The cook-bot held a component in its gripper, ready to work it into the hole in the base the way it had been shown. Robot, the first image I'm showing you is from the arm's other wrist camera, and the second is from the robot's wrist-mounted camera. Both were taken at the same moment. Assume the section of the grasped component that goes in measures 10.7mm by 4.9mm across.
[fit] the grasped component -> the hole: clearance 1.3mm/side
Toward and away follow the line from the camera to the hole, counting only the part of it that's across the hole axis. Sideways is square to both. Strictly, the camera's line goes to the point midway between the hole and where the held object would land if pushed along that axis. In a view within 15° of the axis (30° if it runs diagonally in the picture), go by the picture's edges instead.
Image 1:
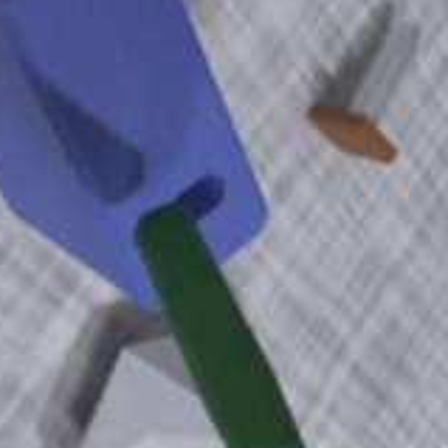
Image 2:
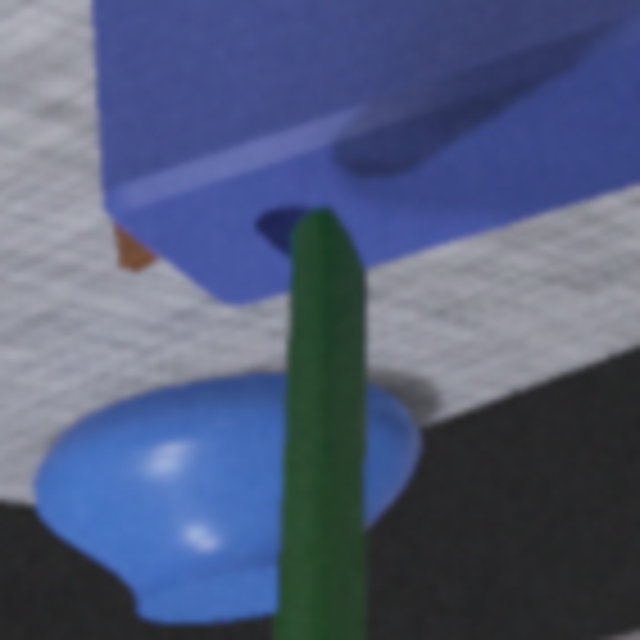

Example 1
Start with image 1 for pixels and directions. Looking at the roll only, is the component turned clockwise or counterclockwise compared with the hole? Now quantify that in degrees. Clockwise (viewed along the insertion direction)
counterclockwise, 1°
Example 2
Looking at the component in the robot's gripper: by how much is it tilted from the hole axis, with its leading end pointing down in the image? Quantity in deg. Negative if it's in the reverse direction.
-16
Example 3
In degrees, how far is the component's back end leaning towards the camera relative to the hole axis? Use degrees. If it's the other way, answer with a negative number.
12
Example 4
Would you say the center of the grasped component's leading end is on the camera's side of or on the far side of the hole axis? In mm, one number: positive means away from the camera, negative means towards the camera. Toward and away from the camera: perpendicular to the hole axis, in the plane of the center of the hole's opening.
-12
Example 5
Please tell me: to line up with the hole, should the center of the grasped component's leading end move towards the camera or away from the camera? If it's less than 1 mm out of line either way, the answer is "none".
away
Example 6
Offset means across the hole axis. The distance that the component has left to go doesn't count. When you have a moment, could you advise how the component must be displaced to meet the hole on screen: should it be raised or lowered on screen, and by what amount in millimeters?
Raised, 5 mm
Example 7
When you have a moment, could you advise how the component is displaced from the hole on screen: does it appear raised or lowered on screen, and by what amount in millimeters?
Lowered, 5 mm
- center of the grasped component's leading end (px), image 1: (156, 215)
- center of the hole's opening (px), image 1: (196, 202)
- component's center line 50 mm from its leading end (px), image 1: (238, 386)
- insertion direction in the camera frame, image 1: [-0.64, -0.26, 0.72]
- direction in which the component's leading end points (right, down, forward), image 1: [-0.35, -0.40, 0.85]
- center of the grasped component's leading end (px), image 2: (330, 228)
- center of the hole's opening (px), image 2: (300, 233)
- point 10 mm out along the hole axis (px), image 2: (309, 316)
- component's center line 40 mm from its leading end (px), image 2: (323, 536)
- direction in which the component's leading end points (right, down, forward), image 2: [0.00, -0.69, 0.73]
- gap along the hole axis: 7 mm
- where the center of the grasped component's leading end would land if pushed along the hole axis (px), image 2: (323, 172)
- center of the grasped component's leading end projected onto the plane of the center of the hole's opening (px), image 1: (136, 203)
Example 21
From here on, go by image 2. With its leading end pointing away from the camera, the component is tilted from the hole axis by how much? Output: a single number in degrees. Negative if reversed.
19
